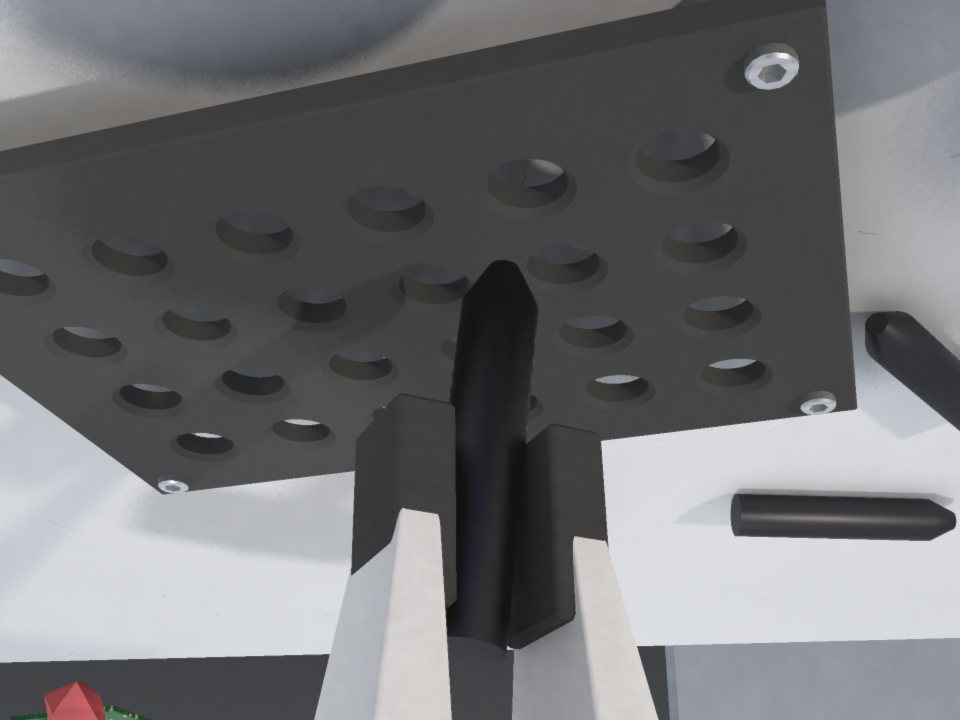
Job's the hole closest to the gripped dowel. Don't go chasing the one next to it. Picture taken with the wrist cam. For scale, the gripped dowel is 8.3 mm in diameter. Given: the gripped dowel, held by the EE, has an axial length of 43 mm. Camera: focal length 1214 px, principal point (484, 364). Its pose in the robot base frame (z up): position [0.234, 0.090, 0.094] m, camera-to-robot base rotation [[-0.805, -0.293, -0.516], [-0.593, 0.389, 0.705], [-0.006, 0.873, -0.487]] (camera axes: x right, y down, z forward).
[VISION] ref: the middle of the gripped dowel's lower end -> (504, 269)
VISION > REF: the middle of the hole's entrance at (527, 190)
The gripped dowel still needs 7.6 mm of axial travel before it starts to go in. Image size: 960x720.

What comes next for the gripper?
Tilt the gripped dowel's tail end 5.3 degrees right and 2.2 degrees farther from the camera, pivoting on its tip. Move the gripped dowel 2.7 mm right and 4.1 mm closer to the camera. Then slide it straight in.
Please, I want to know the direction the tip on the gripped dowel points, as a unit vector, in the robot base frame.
[-0.10, -0.03, -1.00]
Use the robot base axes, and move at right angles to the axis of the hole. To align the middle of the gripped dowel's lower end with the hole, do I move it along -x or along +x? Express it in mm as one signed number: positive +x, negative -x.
0.4
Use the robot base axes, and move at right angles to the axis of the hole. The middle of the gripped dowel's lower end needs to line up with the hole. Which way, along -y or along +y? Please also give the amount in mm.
-y, 4.9 mm
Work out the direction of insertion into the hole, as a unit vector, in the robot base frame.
[0.00, 0.00, -1.00]
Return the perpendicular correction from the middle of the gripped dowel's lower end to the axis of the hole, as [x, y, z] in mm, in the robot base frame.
[0.4, -4.9, 0.0]
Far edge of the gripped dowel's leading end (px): (504, 278)
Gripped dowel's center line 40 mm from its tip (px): (465, 619)
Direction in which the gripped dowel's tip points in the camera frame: [0.10, -0.85, 0.52]
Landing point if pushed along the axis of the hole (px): (503, 212)
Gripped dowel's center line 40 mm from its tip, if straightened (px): (504, 626)
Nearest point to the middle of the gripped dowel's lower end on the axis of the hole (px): (528, 247)
